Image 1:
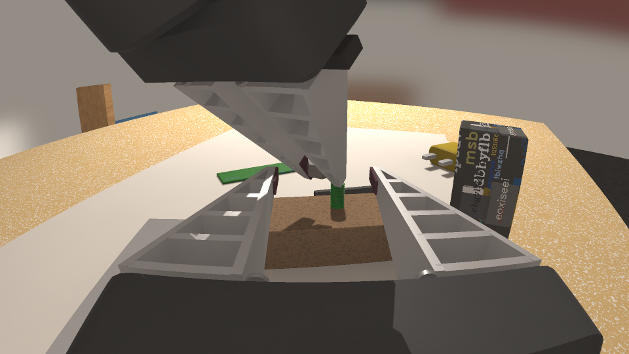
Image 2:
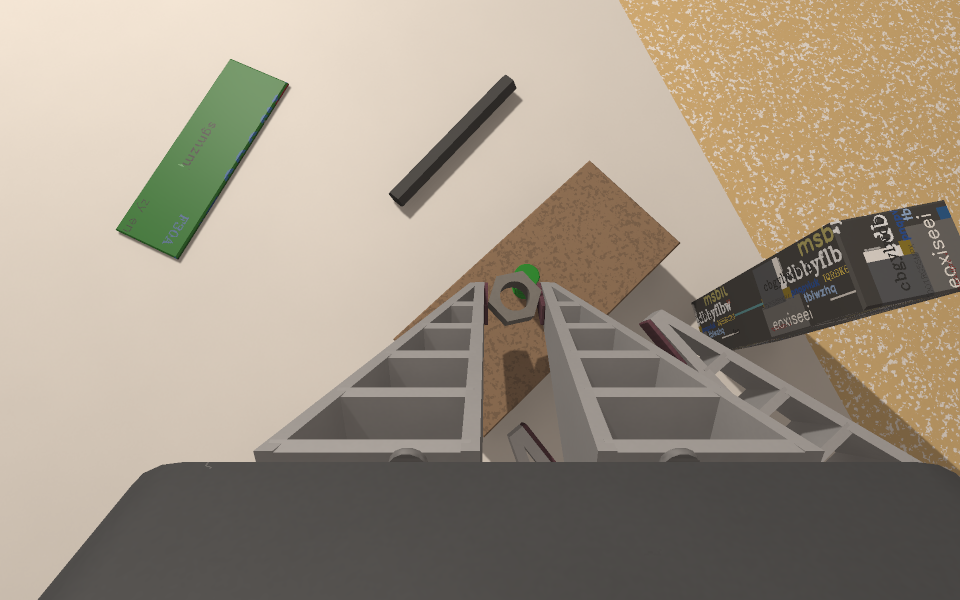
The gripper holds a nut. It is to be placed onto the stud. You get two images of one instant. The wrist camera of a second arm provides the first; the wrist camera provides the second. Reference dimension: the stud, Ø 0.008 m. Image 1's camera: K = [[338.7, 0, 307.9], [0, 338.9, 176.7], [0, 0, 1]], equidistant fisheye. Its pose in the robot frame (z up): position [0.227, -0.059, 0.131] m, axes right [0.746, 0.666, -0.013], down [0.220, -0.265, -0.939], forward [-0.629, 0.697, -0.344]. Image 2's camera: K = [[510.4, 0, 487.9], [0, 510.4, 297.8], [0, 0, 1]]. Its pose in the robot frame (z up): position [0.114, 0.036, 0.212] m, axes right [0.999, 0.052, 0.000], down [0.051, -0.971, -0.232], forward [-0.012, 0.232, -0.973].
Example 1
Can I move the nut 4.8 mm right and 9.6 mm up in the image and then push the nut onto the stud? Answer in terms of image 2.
Not yet. Swing the nut's tail end 4° left, pivoting on its lower end. Then make that move, and slide it straight on.
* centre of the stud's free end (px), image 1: [337, 183]
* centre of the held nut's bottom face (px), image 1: [320, 174]
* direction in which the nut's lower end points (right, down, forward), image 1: [-0.05, 0.92, 0.38]
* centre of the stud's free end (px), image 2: [526, 275]
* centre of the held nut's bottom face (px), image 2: [512, 301]
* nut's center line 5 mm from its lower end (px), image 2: [514, 297]
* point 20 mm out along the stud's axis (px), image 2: [532, 254]
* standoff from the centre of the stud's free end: 6.9 mm
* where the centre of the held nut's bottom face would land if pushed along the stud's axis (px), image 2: [511, 306]
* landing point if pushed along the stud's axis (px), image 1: [320, 186]
